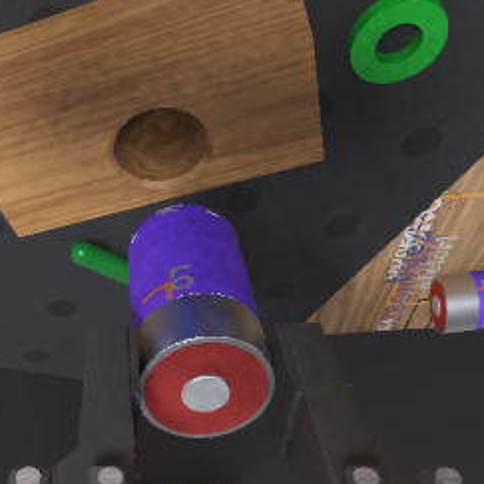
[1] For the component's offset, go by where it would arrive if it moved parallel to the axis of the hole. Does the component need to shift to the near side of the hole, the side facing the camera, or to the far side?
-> far
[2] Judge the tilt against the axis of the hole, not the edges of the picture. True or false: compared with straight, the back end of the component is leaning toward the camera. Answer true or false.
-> true
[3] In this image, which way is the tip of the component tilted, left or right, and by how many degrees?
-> Left, 1.9 degrees
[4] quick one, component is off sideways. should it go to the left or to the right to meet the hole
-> to the left
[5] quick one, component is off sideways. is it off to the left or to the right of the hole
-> to the right
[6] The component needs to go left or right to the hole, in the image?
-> Left
